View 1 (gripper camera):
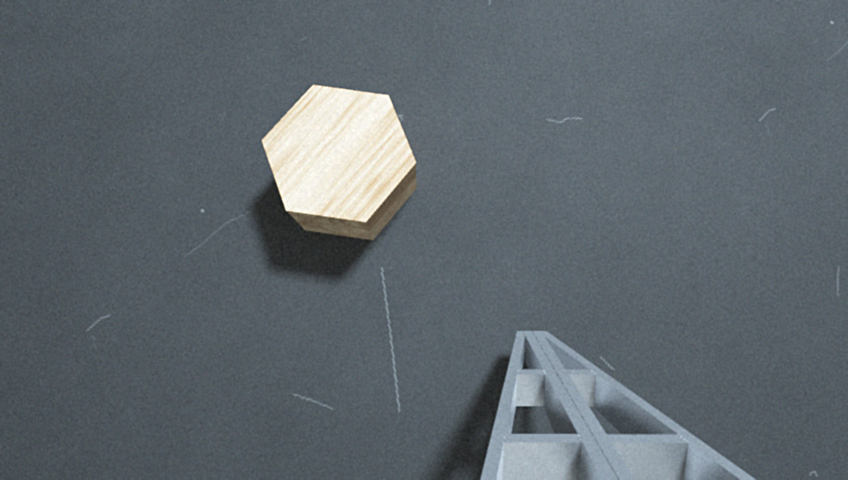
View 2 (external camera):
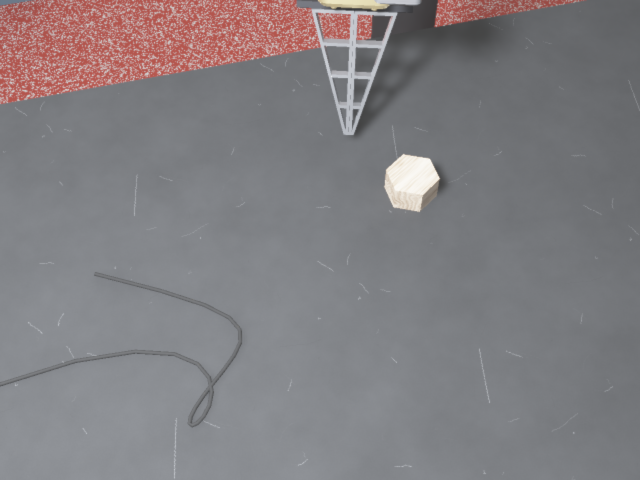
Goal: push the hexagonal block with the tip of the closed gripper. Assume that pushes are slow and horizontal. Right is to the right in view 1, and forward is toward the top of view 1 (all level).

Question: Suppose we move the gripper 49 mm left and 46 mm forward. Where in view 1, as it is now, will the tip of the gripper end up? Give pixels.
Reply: [372, 198]

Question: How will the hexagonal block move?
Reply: It slides along with almost no turn.
